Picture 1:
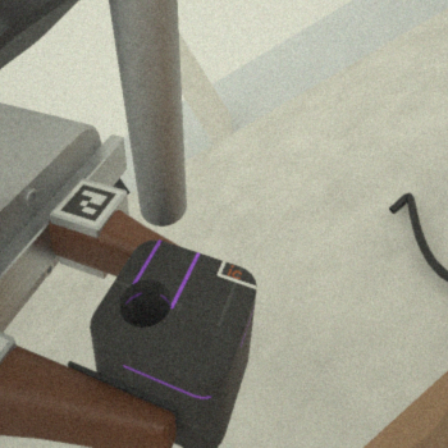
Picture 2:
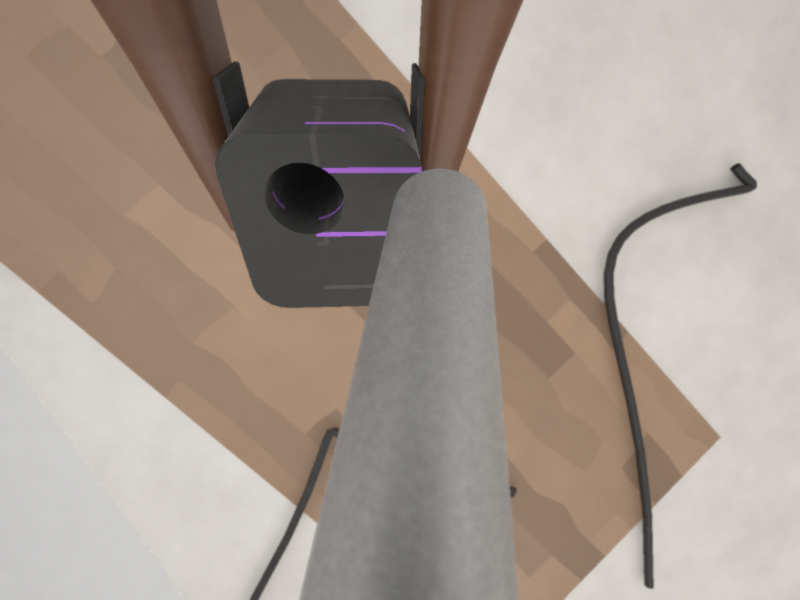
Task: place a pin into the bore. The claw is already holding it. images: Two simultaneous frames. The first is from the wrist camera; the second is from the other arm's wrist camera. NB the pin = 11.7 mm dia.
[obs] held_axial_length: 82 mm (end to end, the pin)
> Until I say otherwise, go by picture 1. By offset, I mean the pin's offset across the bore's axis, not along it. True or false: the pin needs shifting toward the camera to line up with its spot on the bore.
True
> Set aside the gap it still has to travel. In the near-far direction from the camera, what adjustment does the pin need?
Move it nearer the camera.
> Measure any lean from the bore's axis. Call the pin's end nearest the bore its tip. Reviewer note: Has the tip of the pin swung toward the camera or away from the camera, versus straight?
The tip has swung 10° away from the camera.
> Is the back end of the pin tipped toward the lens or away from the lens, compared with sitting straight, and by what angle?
Toward the lens, 10°
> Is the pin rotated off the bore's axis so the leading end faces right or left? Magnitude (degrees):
right, 3°
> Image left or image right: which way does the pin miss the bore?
Image right
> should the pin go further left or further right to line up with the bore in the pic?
further left
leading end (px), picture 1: (163, 205)
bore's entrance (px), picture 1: (145, 302)
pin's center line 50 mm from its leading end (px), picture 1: (147, 46)
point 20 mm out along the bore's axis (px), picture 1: (142, 241)
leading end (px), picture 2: (439, 212)
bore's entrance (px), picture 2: (305, 200)
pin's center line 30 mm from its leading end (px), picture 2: (420, 444)
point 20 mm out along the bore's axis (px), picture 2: (284, 287)
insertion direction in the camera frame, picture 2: [-0.06, -0.69, 0.72]
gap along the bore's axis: 11.3 mm
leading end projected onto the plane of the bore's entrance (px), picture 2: (428, 173)
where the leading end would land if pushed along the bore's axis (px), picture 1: (164, 237)
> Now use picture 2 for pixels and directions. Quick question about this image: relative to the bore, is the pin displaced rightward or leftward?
It's displaced rightward.
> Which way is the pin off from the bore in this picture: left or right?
right
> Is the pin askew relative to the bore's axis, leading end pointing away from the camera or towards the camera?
towards
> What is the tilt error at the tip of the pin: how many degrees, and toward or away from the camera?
3° toward the camera
